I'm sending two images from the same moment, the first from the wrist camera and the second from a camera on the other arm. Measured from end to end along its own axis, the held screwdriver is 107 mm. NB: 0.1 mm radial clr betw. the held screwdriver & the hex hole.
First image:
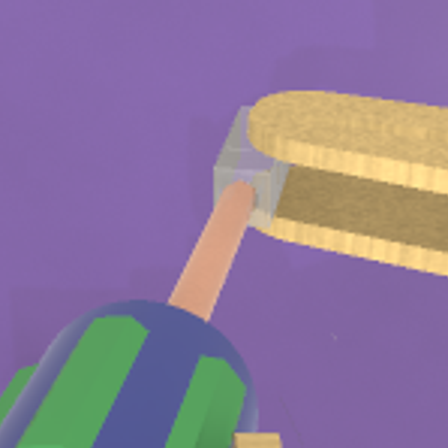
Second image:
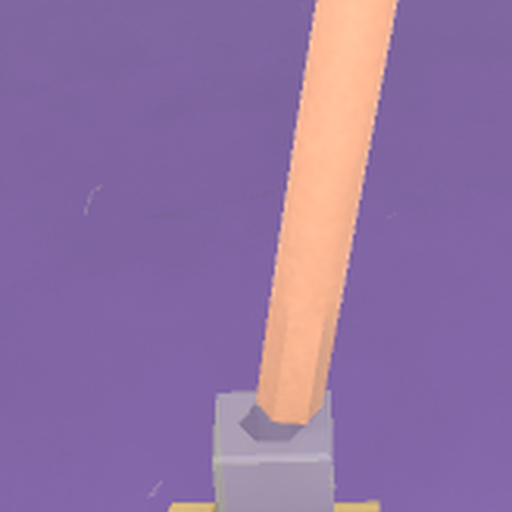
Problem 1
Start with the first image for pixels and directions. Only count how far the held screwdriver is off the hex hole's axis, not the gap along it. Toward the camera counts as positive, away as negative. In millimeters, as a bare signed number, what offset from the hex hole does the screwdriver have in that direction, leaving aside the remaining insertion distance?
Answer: 1
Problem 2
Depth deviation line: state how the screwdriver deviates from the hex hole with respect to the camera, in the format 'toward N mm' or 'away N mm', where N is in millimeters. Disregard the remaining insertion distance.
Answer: toward 1 mm
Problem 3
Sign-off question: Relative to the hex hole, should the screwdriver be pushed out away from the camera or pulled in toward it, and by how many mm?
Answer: Out away from the camera, 1 mm
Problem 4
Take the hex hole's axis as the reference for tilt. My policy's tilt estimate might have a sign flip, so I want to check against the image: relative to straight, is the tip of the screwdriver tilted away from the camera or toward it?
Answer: The tip is tilted away from the camera.
